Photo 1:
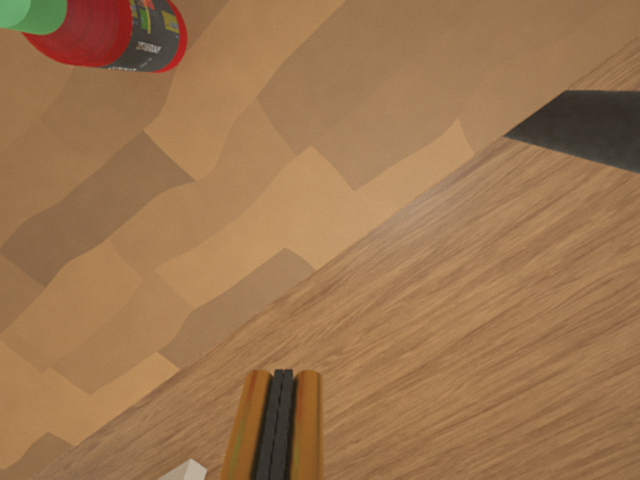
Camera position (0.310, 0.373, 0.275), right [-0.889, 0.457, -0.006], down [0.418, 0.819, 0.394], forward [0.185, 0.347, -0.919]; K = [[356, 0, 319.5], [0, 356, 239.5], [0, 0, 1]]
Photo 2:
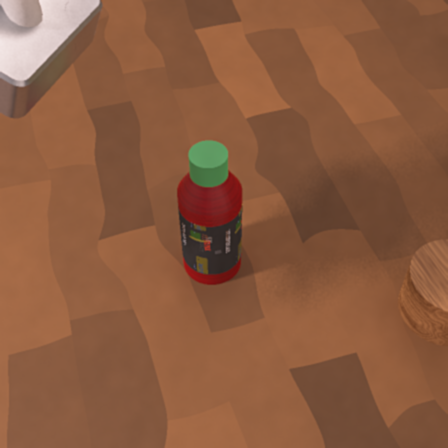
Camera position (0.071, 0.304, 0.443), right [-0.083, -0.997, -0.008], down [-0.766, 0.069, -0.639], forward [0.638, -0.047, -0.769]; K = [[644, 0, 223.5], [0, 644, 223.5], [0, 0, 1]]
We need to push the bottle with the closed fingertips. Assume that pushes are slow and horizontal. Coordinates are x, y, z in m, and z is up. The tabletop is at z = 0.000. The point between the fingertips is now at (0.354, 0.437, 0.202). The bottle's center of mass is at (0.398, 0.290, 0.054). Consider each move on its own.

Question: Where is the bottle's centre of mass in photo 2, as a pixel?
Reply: (210, 220)

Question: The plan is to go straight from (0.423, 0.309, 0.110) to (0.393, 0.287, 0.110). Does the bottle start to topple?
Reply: Yes

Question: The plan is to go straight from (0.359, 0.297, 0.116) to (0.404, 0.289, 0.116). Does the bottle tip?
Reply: Yes
